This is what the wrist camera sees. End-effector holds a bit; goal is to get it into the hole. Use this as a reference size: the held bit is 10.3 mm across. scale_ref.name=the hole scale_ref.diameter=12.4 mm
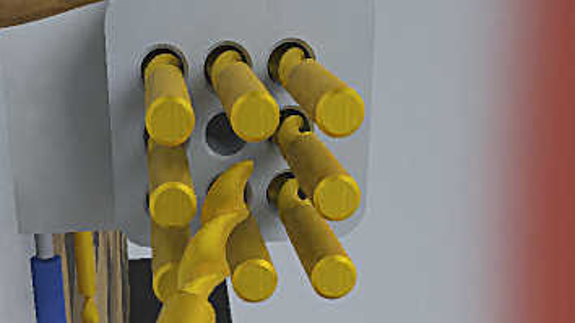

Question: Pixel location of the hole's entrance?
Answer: (226, 134)
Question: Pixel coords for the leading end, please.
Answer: (237, 176)
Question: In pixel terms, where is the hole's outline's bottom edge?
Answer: (226, 156)
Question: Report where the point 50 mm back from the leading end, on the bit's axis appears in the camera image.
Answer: (198, 286)
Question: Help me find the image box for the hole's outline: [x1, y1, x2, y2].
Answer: [205, 112, 248, 156]
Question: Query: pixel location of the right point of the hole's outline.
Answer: (248, 134)
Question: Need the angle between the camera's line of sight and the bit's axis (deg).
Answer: 26 degrees
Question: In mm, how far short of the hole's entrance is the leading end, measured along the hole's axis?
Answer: Hard to tell from nearly end-on: about 55 to 87 mm. A look from the side would settle it.
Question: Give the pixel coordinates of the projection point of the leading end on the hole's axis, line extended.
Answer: (247, 183)
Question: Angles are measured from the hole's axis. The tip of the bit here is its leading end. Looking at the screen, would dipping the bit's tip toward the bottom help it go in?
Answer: Yes
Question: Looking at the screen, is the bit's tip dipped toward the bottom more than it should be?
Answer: No
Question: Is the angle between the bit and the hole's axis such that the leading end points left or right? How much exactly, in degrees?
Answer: Right, 13 degrees
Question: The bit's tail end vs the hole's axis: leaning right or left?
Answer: Left
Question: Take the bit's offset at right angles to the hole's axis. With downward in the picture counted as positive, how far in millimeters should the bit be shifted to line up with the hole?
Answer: +1.6 mm
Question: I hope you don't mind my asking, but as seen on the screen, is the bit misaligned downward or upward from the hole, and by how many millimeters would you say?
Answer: Upward, 1.6 mm
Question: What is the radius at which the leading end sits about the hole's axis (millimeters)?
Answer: 2.8 mm
